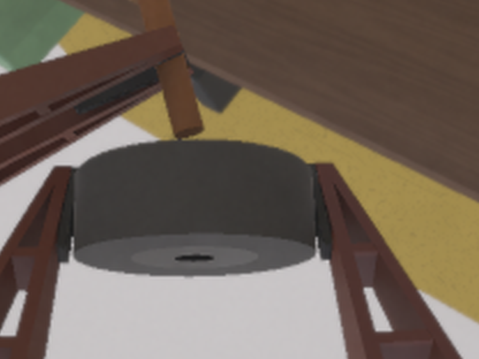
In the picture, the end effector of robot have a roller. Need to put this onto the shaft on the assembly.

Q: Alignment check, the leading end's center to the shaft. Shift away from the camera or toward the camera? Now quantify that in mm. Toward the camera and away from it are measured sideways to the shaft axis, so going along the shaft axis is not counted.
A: 4.2 mm away

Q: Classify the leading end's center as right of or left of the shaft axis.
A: Left

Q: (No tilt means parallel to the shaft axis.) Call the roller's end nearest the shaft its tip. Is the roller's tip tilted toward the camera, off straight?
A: No.

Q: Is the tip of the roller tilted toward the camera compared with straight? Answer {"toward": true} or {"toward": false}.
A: {"toward": false}

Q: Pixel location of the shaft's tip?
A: x=189, y=132

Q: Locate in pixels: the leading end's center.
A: x=193, y=174

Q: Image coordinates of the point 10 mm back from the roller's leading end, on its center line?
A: x=194, y=228

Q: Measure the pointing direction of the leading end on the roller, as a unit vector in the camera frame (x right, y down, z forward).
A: [-0.01, -0.94, 0.35]

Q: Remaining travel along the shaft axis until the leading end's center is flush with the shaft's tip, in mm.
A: 8.9 mm

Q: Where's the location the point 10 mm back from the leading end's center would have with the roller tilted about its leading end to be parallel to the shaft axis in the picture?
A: x=207, y=227
